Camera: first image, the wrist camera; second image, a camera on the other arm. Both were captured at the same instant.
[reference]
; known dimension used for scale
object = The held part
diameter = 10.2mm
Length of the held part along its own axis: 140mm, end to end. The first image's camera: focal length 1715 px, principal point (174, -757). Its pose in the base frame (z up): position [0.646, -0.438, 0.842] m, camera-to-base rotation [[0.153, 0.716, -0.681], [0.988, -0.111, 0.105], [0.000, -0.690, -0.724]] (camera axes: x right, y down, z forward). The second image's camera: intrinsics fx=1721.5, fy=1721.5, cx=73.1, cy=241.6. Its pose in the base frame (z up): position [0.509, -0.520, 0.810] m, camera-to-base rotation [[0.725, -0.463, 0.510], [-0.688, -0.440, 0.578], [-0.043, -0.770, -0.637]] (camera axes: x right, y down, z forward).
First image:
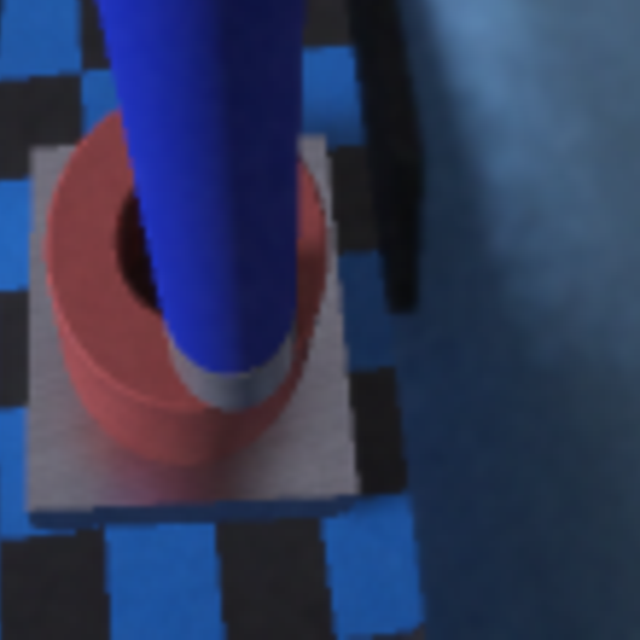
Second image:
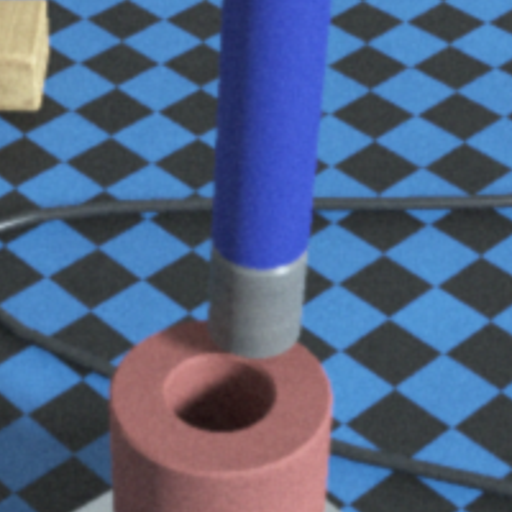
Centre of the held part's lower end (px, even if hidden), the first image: (232, 337)
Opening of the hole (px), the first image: (186, 239)
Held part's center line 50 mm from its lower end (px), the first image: (215, 145)
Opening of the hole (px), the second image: (219, 391)
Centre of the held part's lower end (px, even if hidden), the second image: (253, 331)
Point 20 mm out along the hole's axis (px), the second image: (222, 249)
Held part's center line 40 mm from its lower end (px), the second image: (274, 31)
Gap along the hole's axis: 1.9 mm
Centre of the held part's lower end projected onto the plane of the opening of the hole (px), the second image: (252, 344)
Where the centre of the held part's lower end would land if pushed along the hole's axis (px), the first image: (231, 343)
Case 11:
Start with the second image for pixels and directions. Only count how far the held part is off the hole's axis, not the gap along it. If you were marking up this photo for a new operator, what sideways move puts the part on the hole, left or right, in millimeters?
Left, 3.5 mm
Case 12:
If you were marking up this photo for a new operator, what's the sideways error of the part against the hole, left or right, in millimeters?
Right, 3.5 mm
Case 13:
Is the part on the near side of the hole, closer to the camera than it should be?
No
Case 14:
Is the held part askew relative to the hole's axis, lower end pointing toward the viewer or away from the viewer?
Away
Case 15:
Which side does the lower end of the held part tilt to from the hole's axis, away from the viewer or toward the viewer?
Away
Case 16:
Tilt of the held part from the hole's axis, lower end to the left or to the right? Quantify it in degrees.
Left, 2°
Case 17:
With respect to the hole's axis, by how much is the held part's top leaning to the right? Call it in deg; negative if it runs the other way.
2
